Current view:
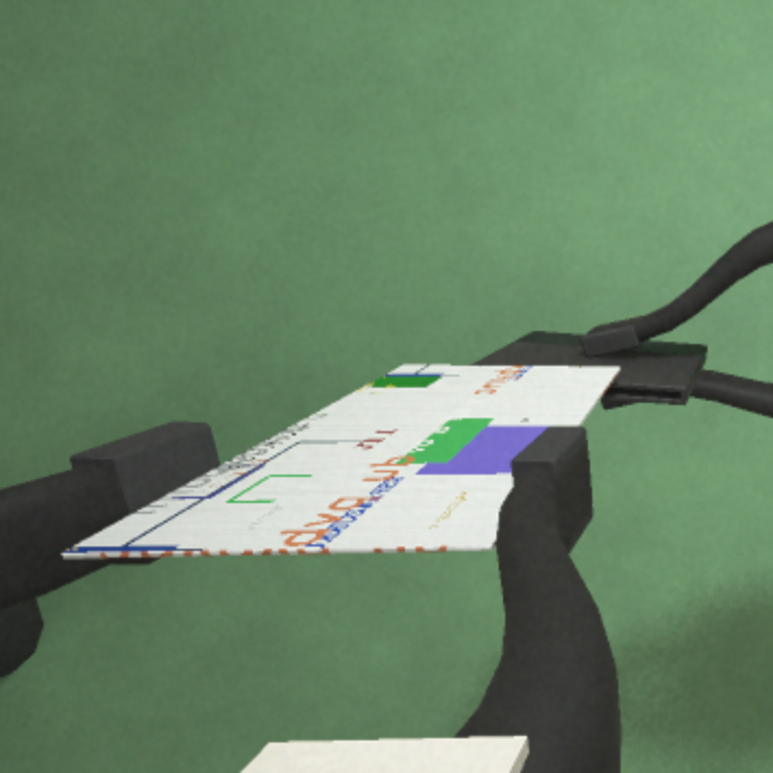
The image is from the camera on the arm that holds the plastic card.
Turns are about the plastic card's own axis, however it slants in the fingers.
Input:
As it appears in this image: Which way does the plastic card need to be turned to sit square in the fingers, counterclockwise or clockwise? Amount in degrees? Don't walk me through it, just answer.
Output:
0 deg
